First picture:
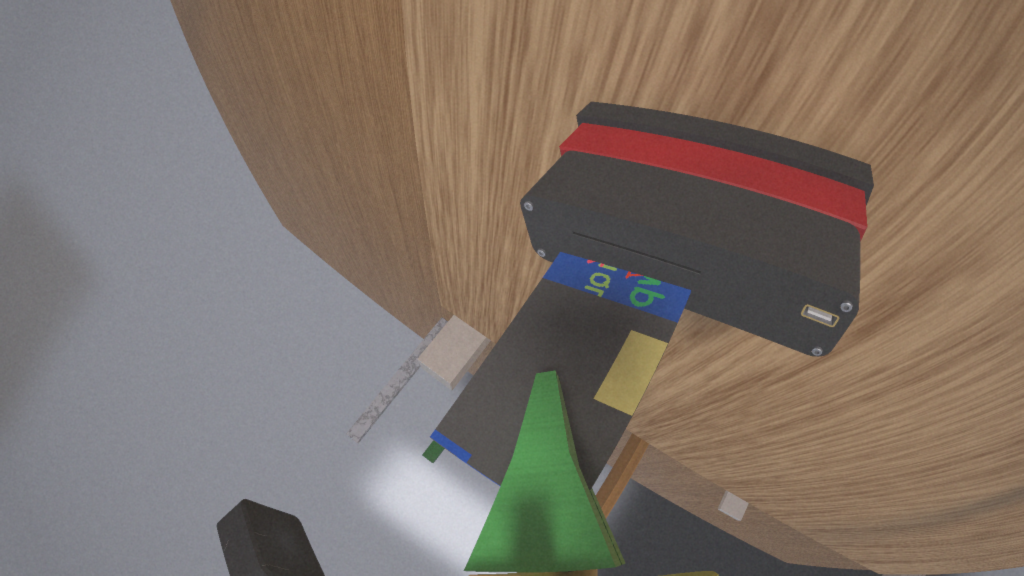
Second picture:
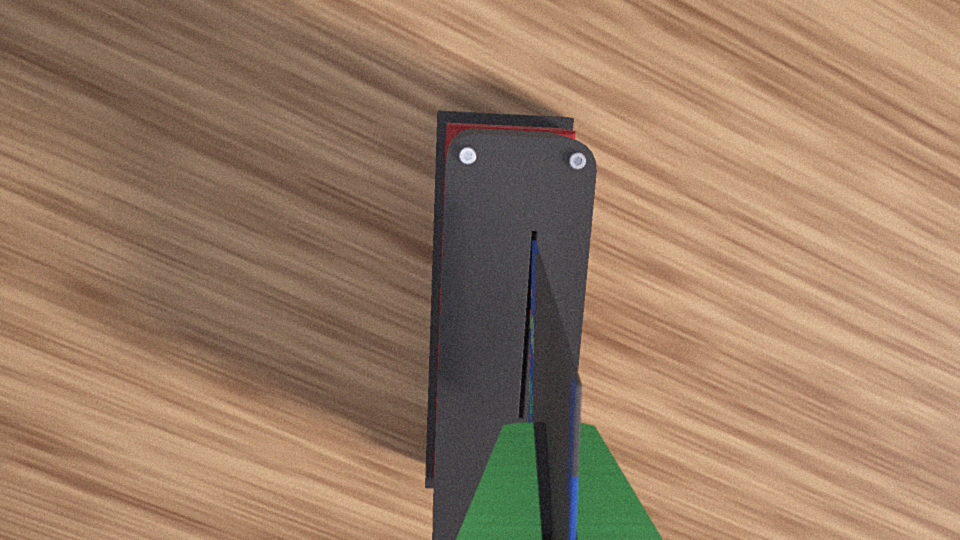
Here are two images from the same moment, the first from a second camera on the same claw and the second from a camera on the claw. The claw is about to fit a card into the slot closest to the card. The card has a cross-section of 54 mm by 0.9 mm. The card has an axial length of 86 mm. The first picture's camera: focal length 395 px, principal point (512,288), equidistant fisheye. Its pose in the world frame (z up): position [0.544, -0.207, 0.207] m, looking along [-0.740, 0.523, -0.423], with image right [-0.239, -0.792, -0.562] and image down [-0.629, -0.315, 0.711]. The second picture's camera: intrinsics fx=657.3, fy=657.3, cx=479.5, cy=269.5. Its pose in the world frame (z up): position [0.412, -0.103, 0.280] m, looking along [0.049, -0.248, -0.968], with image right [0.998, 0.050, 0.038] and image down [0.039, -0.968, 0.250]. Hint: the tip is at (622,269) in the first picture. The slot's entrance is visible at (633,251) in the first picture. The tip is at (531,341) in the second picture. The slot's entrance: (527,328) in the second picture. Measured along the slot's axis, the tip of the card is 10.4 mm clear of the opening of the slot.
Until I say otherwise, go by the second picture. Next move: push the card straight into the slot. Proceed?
No. Tilt the card's back end 3° to the right, pivoting on its tip. Roll it 3° clockwise, as seen from its back end. Then guide it straight in.
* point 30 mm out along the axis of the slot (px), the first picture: (598,309)
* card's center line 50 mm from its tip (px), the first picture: (554,384)
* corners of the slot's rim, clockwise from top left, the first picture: (574,232), (697,270), (697,273), (574,234)
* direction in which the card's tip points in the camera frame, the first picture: [0.54, -0.74, 0.39]
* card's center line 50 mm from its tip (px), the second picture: (548,437)
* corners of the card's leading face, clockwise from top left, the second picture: (532,245), (535,245), (531,430), (528,430)
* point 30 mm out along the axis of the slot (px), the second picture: (541,371)
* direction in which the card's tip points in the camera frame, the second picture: [0.01, -0.25, 0.97]
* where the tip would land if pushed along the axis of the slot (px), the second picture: (527,328)
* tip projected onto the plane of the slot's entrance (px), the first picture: (633,251)
